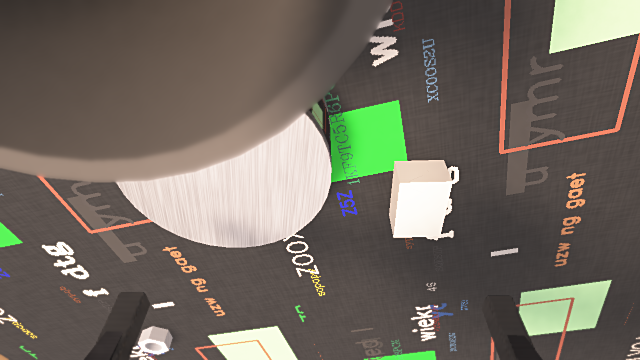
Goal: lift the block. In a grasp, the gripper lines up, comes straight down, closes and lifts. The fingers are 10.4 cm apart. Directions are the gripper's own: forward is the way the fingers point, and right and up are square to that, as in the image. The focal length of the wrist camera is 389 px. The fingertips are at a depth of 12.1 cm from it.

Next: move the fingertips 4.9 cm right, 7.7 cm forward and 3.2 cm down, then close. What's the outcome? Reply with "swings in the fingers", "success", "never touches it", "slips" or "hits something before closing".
success

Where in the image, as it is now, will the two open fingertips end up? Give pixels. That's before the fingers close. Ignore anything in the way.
(311, 206) and (512, 208)

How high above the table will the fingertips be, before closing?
0.6 cm

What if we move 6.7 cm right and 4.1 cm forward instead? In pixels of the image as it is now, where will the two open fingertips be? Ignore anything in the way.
(355, 208) and (618, 211)

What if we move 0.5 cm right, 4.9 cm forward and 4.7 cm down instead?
(219, 266) and (433, 268)
